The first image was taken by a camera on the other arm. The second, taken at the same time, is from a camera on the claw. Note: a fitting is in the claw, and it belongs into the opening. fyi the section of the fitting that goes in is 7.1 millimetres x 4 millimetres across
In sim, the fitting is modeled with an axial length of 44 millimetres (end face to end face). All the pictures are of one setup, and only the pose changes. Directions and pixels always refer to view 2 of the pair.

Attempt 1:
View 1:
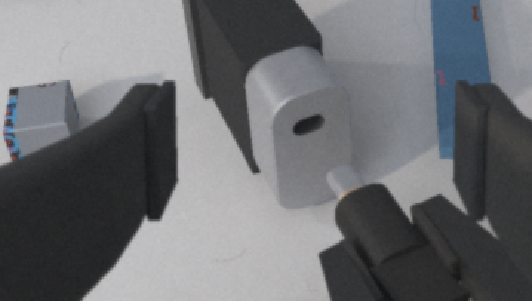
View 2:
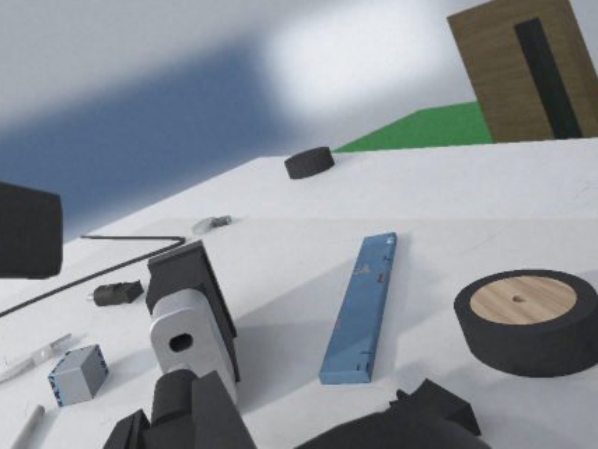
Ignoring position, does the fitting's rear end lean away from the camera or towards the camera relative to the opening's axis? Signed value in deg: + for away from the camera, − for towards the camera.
0
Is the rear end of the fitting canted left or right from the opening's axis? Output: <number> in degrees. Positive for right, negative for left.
0
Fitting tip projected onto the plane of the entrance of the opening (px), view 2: [180, 342]

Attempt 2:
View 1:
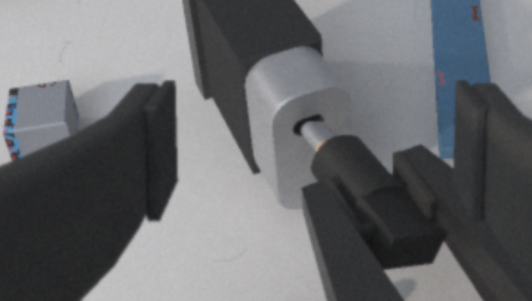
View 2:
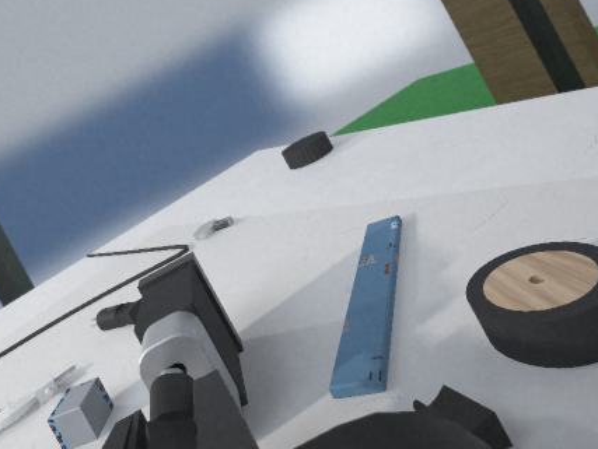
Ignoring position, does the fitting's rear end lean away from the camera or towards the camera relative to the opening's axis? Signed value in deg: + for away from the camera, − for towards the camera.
-3
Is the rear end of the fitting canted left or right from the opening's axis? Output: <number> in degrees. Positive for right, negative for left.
4
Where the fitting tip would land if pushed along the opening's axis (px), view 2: [172, 370]
